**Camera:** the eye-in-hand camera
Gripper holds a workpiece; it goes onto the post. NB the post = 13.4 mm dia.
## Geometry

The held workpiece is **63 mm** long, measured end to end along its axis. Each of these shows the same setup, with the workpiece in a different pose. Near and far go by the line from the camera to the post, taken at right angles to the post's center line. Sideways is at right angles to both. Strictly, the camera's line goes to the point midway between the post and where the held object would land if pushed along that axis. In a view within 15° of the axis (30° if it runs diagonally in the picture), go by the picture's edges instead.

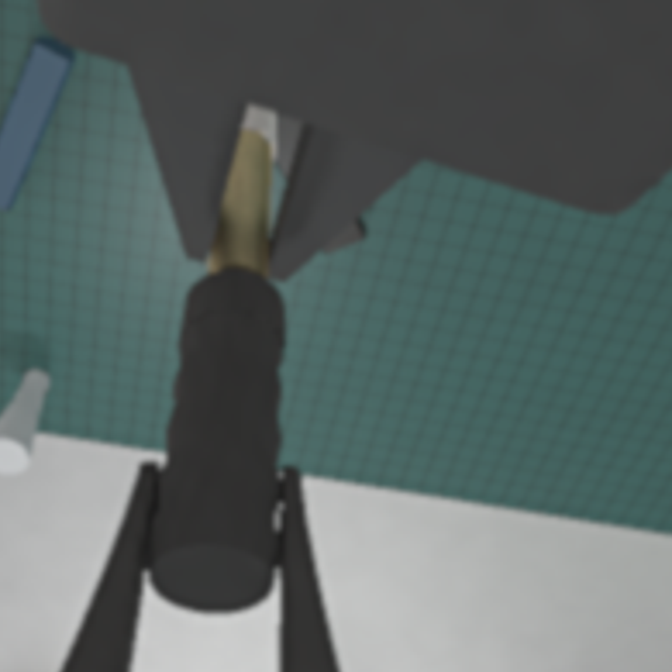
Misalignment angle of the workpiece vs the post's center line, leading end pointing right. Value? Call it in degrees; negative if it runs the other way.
0

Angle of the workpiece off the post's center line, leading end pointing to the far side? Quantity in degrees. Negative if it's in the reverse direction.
0

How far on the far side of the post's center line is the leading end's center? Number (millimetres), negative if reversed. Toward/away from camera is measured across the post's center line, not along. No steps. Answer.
0
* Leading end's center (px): (234, 307)
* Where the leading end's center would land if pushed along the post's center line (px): (236, 288)

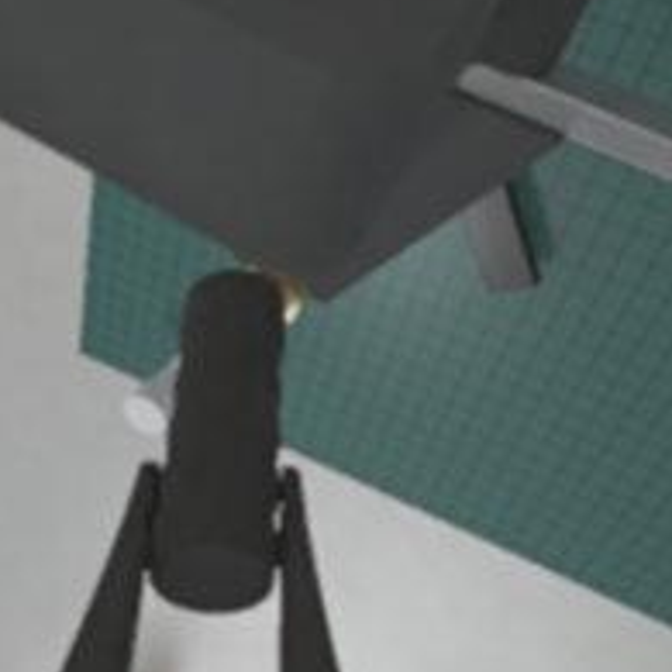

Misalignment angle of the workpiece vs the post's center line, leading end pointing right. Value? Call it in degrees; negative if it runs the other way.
-18
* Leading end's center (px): (234, 307)
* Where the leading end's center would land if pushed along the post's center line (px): (244, 292)

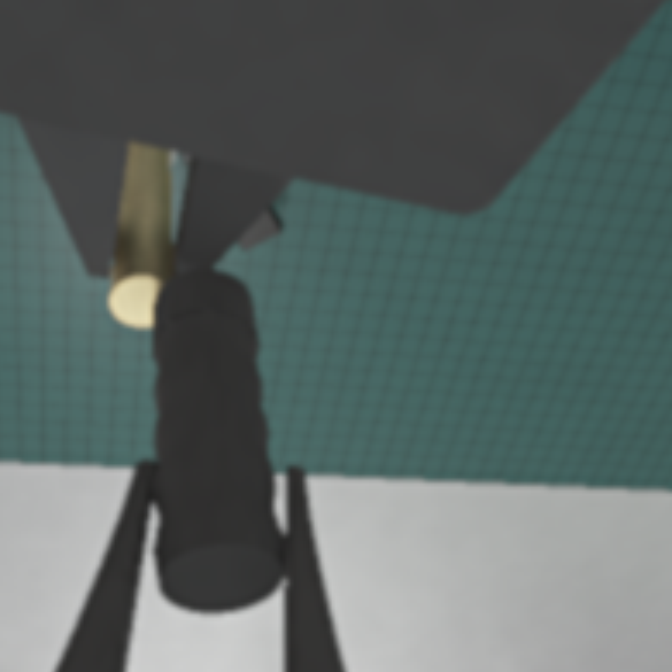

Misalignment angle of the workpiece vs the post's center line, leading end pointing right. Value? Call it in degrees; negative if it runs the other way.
0

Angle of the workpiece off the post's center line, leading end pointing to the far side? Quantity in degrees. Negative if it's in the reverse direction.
0
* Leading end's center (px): (203, 307)
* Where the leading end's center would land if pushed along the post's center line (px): (202, 298)

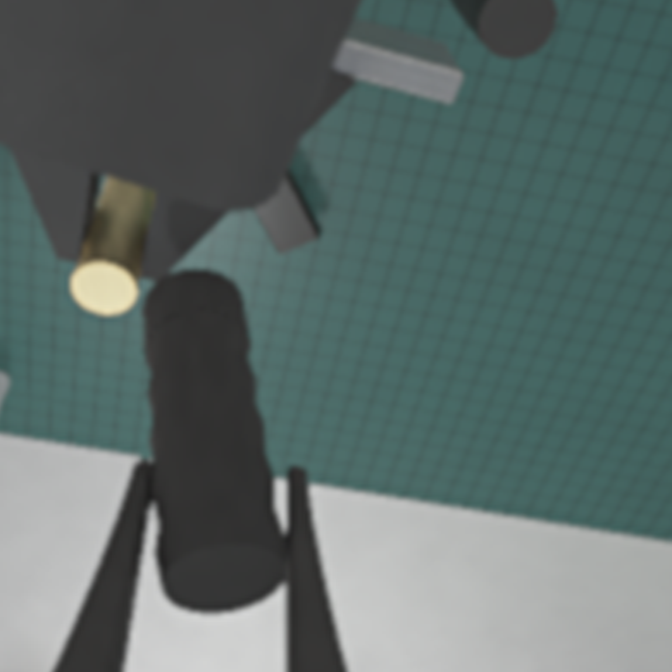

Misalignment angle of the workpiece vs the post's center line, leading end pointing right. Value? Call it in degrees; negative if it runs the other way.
-10
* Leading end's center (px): (193, 307)
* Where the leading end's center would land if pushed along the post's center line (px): (194, 297)

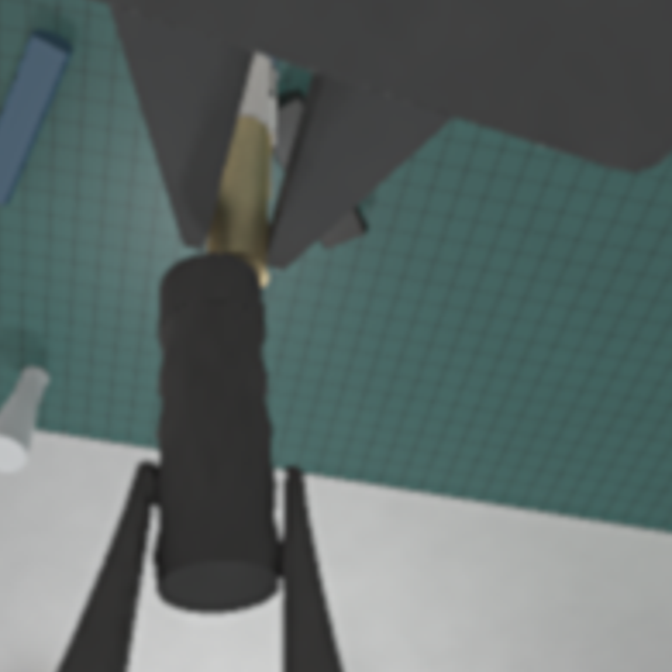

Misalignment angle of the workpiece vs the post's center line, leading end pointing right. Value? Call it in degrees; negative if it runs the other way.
-6

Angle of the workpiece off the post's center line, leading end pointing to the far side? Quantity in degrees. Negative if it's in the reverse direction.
-7
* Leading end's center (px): (211, 288)
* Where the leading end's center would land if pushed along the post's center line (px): (212, 274)
